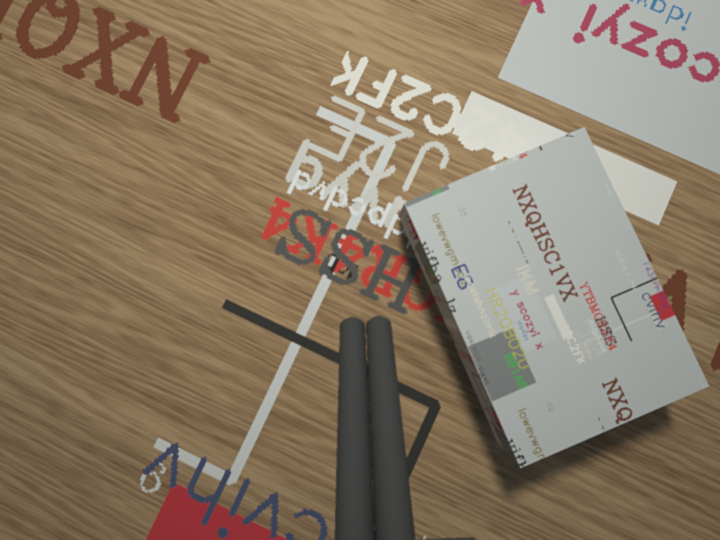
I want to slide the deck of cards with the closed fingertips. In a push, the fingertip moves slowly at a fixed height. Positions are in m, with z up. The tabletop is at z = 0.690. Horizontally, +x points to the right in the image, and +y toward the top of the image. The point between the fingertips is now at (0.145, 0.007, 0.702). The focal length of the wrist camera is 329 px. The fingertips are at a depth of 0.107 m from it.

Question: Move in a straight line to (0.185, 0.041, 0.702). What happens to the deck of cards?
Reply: It slides, and turns clockwise by about 30° (seen from above).
